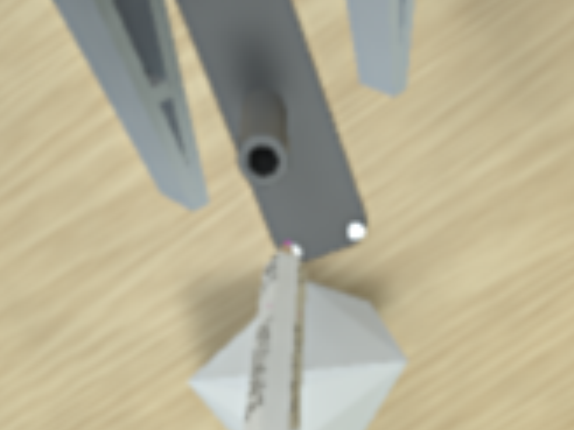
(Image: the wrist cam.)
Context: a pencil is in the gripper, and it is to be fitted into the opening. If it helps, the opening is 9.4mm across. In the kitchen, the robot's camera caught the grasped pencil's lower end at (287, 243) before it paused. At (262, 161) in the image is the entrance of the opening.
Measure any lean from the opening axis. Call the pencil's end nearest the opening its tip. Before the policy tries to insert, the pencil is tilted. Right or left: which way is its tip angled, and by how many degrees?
Right, 3 degrees
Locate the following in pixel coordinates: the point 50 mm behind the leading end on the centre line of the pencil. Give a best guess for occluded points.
(279, 340)
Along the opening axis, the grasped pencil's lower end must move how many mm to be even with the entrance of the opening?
Unclear from nearly end-on: about 53 to 86 mm. A side view would settle it.
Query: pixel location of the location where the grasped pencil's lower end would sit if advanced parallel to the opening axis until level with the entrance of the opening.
(284, 151)
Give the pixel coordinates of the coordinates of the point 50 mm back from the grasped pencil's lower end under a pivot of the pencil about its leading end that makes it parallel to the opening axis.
(291, 332)
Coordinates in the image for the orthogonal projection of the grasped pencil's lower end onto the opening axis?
(260, 254)
